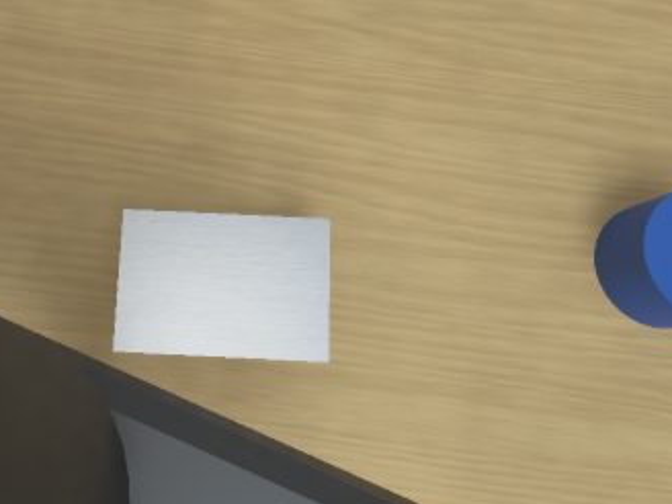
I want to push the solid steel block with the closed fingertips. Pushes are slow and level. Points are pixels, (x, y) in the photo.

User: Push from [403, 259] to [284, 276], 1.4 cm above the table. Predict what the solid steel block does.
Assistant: It slides along with almost no turn.

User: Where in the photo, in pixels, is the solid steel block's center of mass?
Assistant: [221, 287]

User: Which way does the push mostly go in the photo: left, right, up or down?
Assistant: left
